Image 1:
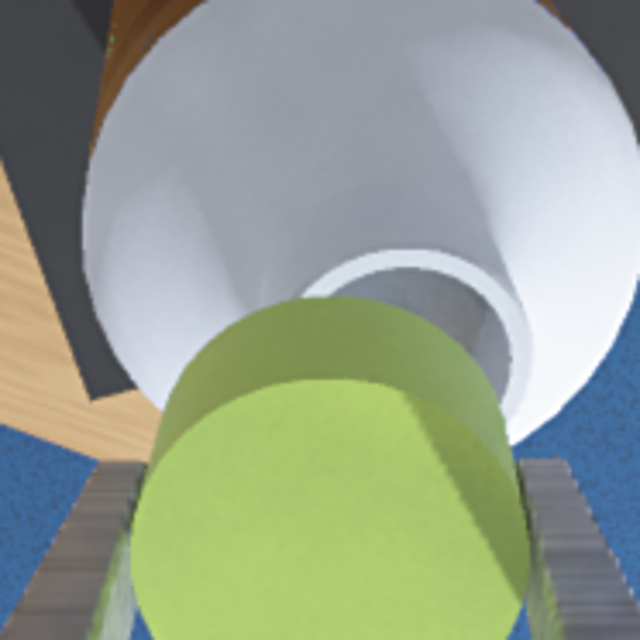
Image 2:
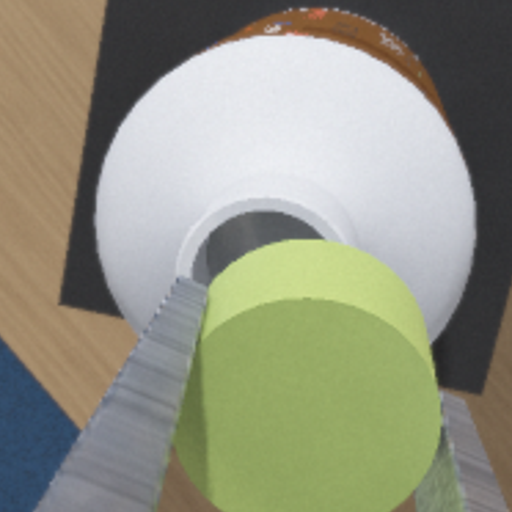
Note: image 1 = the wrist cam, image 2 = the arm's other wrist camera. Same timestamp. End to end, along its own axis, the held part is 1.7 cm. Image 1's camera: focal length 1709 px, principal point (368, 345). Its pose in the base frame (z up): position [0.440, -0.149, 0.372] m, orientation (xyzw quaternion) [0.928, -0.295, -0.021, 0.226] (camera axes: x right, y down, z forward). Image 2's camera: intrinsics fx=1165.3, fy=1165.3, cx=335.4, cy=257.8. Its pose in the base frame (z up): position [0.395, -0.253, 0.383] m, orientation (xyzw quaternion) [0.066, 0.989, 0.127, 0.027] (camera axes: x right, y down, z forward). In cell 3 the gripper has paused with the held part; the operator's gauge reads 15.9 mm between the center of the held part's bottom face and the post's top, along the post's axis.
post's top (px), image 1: (401, 369)
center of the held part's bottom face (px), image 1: (333, 459)
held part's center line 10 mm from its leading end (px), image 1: (331, 516)
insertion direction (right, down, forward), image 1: [-0.10, -0.43, 0.90]
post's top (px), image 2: (265, 284)
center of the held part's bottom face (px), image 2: (308, 350)
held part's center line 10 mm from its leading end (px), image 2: (307, 389)
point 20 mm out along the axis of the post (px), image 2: (249, 333)
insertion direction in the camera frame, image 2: [0.04, -0.26, 0.97]
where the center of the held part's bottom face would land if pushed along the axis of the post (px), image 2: (315, 309)
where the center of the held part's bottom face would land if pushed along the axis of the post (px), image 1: (319, 370)

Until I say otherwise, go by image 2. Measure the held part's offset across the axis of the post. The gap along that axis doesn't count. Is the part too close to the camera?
No.

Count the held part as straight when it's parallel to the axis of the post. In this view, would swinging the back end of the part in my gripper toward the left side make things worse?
No

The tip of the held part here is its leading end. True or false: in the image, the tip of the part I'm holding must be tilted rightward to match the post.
True

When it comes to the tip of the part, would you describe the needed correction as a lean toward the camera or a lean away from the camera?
Away

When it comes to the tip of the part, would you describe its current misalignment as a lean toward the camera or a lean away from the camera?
Toward

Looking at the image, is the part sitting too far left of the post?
No

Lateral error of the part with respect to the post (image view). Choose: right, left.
Right
